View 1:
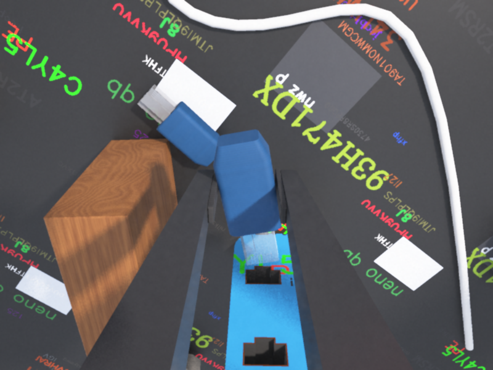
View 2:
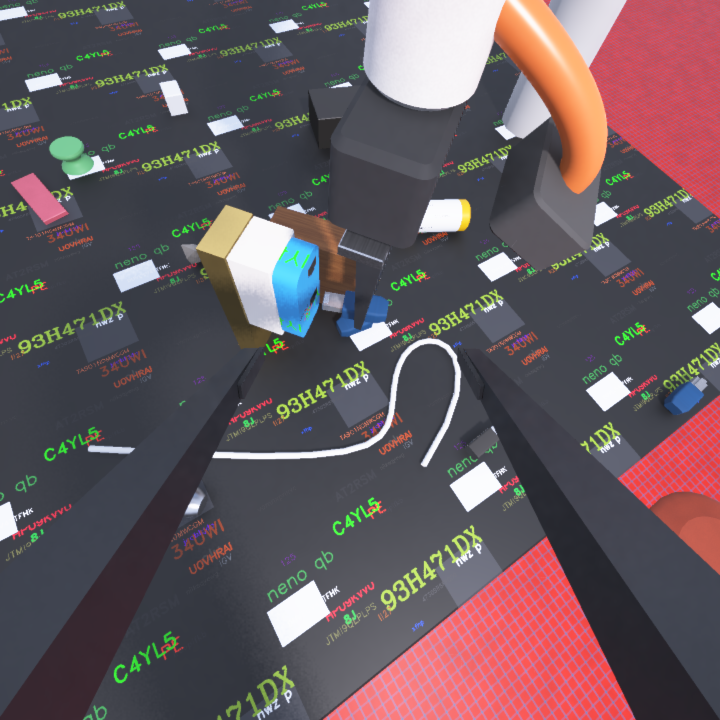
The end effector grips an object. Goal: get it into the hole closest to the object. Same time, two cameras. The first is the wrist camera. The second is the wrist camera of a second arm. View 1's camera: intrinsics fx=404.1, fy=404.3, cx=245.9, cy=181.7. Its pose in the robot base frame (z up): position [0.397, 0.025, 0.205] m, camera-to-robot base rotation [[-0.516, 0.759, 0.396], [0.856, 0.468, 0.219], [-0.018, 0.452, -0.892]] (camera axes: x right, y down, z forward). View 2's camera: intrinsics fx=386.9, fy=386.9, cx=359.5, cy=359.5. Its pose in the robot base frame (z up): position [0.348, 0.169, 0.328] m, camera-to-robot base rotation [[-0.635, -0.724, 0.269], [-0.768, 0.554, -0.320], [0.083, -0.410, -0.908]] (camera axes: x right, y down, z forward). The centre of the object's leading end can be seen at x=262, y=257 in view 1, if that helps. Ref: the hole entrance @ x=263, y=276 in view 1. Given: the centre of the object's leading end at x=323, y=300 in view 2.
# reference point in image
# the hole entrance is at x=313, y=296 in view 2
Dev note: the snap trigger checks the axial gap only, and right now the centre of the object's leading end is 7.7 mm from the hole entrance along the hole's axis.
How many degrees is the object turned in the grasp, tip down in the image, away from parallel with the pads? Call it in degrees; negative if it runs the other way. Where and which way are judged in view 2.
10

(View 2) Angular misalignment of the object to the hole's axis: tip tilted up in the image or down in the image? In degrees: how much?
down, 9 deg

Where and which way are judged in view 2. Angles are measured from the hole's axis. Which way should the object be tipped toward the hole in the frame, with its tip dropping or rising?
rising

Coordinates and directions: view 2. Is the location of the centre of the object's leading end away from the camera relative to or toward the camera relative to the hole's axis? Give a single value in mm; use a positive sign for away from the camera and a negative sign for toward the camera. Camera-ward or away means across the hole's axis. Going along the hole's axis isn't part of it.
1.2

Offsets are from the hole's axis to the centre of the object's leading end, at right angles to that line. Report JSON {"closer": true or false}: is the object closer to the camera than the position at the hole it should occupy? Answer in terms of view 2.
{"closer": false}

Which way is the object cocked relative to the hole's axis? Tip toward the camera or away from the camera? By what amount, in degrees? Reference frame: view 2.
toward, 5 deg

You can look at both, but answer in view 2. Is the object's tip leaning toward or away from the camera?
It's leaning toward the camera.
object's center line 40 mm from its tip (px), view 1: x=242, y=158
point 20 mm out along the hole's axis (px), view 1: x=264, y=231
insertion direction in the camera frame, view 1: [0.00, 0.89, 0.45]
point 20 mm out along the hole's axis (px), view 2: x=339, y=305
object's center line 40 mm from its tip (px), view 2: x=377, y=309
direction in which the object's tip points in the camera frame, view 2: [-0.99, -0.17, 0.00]
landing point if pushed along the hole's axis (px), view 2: x=313, y=297
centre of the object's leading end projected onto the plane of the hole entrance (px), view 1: x=262, y=274
